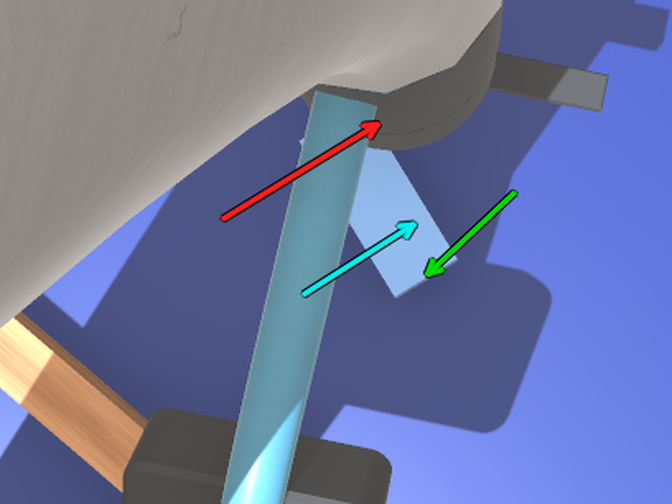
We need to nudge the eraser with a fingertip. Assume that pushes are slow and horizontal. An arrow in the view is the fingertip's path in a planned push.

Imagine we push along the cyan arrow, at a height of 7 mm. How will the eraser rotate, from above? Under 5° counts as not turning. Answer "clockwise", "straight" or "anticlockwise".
anticlockwise
